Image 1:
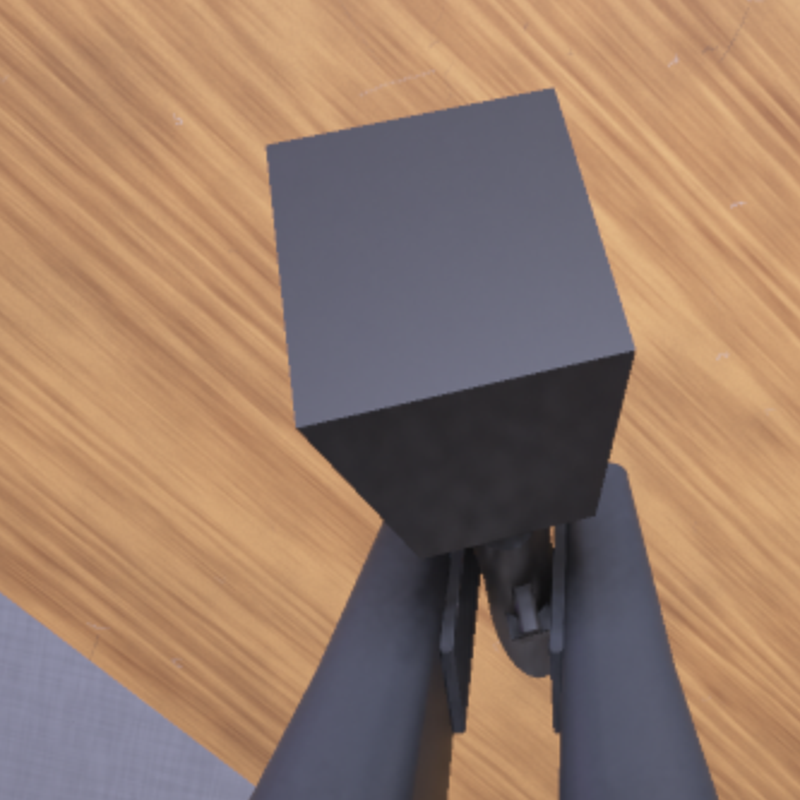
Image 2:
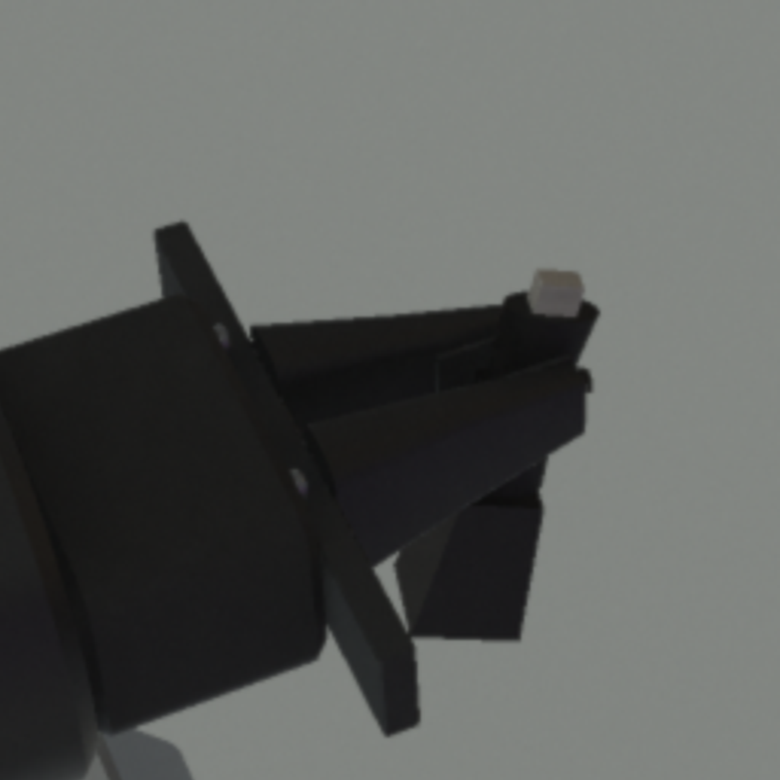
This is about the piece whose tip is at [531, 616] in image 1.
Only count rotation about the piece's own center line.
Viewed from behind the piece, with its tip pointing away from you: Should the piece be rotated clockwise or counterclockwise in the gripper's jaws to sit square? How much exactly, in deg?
clockwise, 14°

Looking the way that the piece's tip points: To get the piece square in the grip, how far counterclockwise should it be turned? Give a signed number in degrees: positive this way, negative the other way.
-14

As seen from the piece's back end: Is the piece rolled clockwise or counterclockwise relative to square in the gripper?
counterclockwise

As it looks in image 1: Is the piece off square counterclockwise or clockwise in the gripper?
counterclockwise

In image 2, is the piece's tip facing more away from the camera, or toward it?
toward
